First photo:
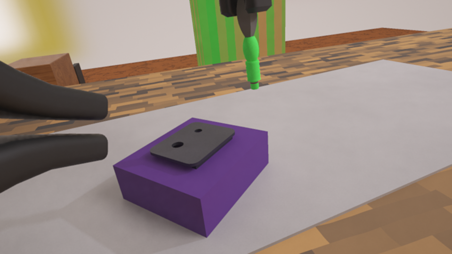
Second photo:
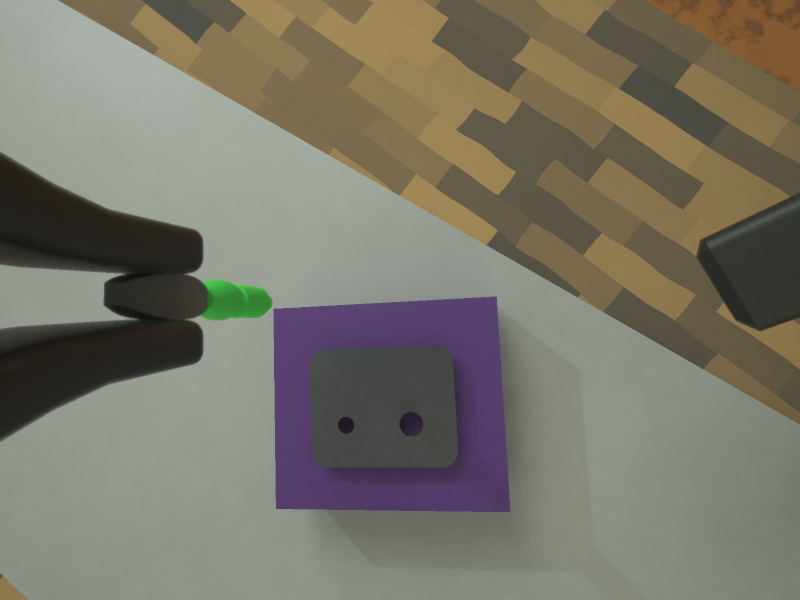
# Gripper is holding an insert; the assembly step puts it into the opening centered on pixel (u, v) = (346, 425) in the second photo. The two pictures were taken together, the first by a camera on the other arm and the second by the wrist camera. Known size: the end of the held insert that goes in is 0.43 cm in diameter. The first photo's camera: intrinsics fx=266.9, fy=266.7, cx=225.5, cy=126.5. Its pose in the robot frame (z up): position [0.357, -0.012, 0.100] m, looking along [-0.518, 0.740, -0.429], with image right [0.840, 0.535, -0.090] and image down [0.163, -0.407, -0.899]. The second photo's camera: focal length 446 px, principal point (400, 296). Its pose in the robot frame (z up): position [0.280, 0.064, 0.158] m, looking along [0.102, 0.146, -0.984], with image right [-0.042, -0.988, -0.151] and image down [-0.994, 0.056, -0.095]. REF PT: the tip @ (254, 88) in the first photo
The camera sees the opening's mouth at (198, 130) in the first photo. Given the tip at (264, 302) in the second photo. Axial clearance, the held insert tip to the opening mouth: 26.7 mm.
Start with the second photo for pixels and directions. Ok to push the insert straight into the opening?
No. Swing the insert's back end 3.4° toward the top of the picture, pivoting on its tip. Shift the insert 36 mm toward the bottom of the picture and 7 mm nearer to the camera. Then slide it straight in.
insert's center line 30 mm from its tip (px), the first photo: (248, 31)
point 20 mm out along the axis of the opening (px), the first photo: (193, 100)
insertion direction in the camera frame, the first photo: [0.09, 0.90, 0.43]
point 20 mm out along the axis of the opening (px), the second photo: (324, 440)
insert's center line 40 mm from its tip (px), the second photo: (154, 296)
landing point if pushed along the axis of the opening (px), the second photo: (304, 309)
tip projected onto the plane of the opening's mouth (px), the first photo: (256, 131)
